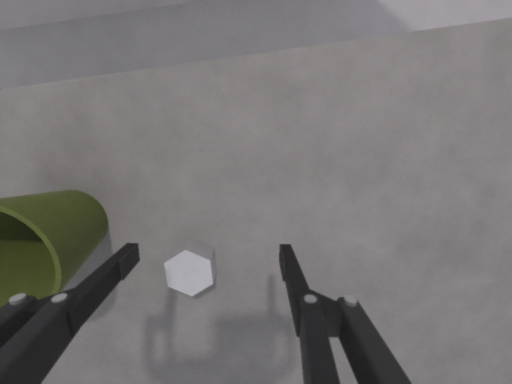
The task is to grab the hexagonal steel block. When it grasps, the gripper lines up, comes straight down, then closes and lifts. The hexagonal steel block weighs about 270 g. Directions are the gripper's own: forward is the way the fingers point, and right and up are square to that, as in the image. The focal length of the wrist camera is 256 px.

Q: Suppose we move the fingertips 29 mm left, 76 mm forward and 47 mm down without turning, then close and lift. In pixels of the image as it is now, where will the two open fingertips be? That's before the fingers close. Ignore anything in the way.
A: (147, 258) and (236, 258)

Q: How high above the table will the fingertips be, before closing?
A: 14 mm

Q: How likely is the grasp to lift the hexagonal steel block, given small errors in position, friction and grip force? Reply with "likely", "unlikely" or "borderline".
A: likely
